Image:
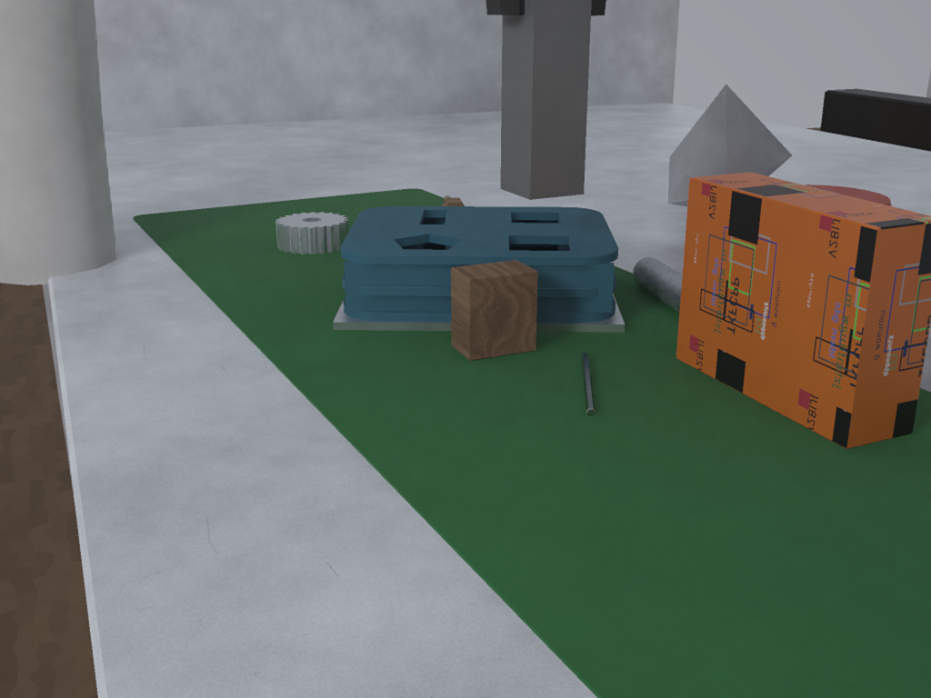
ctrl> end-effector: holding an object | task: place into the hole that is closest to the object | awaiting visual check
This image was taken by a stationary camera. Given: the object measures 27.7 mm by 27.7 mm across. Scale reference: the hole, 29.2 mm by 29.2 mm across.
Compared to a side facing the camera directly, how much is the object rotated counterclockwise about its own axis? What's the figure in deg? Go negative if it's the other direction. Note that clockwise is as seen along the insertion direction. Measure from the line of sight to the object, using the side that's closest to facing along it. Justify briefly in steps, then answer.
Across its tip, its midline runs from [514, 194] to [567, 189]
Square to the camera, that would run from [511, 191] to [572, 192]
So it's rolled about 30° counterclockwise
Final answer: +30
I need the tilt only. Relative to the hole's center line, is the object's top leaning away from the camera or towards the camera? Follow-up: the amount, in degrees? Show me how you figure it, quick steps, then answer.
If it were straight, the object would be seen about 79° from end-on
It's seen about 79° from end-on
Its top leans 79 - 79 = 0°
Final answer: 0°
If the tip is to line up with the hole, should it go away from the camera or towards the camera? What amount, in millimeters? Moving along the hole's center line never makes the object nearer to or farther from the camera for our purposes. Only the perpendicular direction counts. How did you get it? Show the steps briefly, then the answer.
Tip at [541, 191], hole at [540, 242]
Gap along the axis ≈ 25.7 mm
Pushed straight in, it lands at [540, 246]
Its miss has a component of 3.6 px towards the camera
Scale that way ≈ 0.52 px/mm
Offset = 3.6 / 0.52 = 6.9 mm
Final answer: away, 6.9 mm
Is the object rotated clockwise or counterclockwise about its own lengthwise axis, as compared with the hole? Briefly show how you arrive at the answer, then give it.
Across its tip, its midline runs from [514, 194] to [567, 189]
Matched to the hole, that would run from [511, 191] to [572, 191]
So it's rolled about 28° counterclockwise
Final answer: counterclockwise
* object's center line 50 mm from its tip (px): [544, 78]
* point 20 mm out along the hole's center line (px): [541, 200]
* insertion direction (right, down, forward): [0.00, 0.94, 0.34]
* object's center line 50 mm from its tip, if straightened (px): [544, 78]
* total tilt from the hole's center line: 0°
